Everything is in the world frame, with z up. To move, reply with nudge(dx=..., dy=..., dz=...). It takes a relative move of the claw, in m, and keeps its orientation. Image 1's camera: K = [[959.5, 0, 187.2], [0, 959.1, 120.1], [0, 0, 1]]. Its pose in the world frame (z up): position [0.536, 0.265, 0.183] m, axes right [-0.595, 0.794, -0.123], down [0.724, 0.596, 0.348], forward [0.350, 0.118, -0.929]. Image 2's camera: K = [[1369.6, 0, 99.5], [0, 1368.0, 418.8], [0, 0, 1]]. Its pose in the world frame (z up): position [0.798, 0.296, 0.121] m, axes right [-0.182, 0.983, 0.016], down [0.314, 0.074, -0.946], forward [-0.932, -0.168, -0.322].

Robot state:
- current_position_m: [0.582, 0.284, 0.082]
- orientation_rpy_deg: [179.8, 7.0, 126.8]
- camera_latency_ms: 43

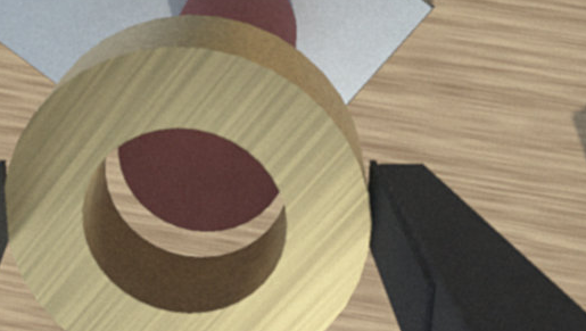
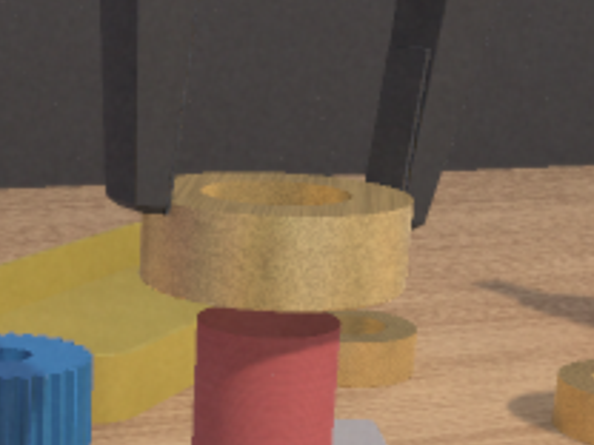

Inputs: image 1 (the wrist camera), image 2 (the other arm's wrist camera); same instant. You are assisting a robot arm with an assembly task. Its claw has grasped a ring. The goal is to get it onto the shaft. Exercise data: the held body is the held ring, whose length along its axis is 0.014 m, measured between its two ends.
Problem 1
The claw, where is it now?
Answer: [0.582, 0.284, 0.082]
